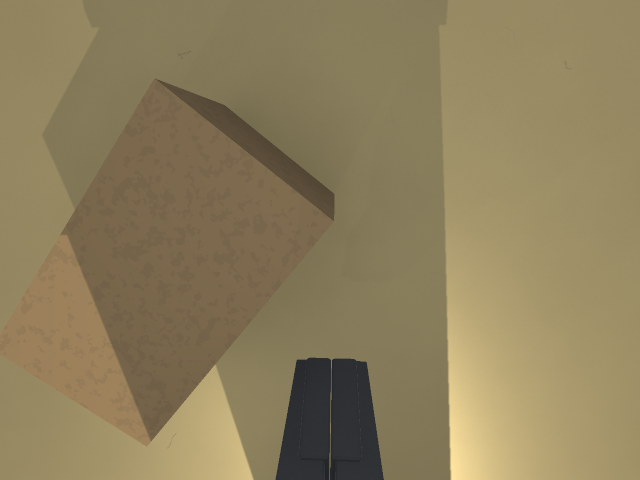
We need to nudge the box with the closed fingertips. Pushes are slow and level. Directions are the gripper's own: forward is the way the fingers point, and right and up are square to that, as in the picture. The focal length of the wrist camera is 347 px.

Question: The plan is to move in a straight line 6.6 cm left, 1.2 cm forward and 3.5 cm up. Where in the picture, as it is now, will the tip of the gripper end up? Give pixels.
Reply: (112, 260)

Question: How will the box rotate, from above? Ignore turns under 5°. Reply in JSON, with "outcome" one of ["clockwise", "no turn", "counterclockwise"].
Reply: {"outcome": "clockwise"}

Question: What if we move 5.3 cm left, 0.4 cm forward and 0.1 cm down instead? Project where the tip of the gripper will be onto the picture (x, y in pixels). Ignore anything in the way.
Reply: (175, 361)

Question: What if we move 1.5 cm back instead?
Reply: (330, 418)

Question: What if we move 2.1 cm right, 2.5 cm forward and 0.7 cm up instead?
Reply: (388, 304)

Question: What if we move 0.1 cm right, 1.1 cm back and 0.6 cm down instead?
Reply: (335, 418)
